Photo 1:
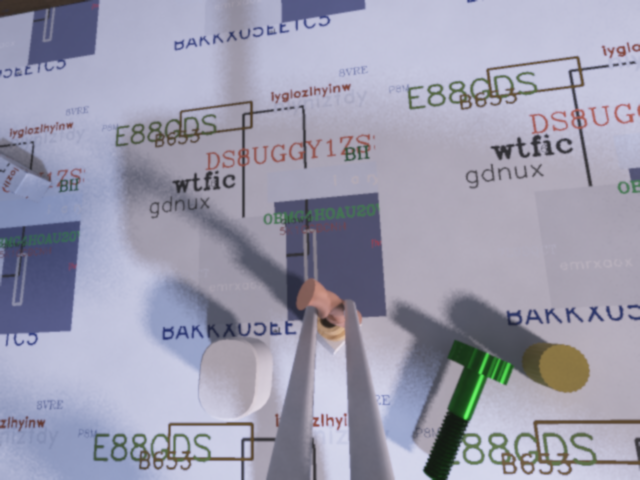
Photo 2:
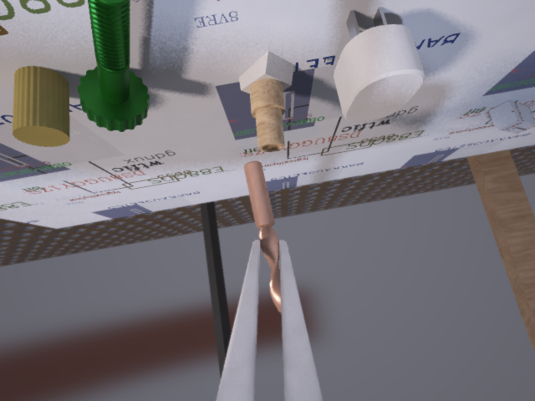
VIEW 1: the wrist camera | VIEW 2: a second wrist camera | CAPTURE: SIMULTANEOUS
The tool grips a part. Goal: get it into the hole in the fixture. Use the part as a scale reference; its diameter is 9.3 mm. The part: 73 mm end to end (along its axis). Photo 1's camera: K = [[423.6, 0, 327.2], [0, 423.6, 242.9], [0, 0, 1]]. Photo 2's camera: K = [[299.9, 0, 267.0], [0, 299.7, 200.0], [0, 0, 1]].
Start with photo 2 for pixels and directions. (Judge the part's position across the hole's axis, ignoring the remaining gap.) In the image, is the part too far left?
Yes
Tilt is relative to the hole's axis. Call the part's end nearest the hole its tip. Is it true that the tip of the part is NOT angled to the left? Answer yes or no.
no
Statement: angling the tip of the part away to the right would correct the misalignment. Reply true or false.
true
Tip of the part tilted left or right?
Left
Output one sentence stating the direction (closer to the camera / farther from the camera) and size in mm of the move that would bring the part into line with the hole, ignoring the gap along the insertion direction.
Move it 2.0 mm farther from the camera.
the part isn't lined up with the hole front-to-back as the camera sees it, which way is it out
forward, toward the camera
